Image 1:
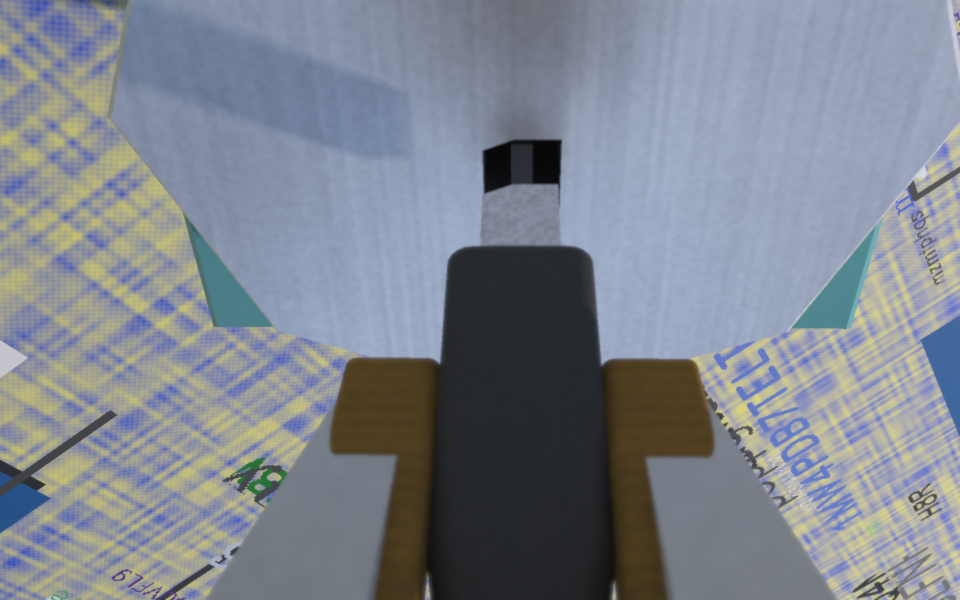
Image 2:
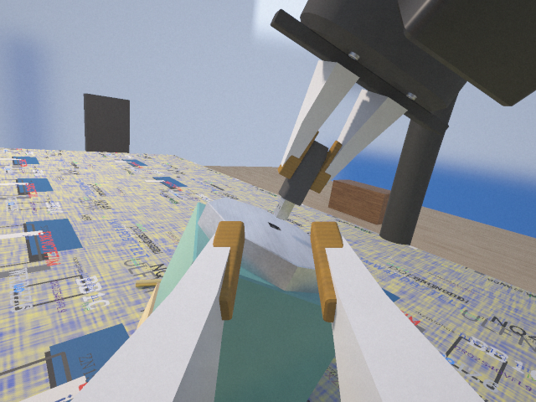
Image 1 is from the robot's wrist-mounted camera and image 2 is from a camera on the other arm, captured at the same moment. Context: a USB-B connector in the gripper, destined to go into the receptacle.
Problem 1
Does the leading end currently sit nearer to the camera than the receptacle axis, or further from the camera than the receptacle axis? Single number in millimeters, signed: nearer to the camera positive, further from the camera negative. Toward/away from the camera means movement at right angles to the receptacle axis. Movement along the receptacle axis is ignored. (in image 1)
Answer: -0.2

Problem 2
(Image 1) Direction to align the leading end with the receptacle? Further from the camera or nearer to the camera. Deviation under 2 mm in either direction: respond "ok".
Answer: ok

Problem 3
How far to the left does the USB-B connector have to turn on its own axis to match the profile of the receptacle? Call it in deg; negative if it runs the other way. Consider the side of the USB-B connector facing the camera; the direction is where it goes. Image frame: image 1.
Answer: 0

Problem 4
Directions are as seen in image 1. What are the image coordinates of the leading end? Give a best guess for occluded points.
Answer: x=519, y=215

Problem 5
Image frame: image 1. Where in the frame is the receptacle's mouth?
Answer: x=521, y=174

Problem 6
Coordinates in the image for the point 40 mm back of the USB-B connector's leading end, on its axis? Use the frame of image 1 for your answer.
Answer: x=520, y=563

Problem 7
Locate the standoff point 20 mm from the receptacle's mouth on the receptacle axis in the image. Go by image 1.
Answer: x=521, y=308

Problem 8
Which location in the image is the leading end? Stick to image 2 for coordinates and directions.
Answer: x=279, y=217

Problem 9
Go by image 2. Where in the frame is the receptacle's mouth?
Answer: x=274, y=226

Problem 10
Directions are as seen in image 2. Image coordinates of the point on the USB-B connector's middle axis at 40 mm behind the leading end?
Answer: x=311, y=156

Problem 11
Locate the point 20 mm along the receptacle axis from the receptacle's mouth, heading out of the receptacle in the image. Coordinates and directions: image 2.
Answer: x=290, y=197

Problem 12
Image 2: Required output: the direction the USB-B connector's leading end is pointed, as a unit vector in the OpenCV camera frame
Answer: [-0.45, 0.88, 0.18]

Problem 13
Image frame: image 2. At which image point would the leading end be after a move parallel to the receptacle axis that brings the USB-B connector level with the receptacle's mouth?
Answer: x=274, y=226

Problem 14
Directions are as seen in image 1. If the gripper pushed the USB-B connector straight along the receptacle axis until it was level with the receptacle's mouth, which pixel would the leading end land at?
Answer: x=520, y=176

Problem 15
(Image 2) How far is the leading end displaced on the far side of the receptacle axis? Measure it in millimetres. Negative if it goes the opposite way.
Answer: 0.3
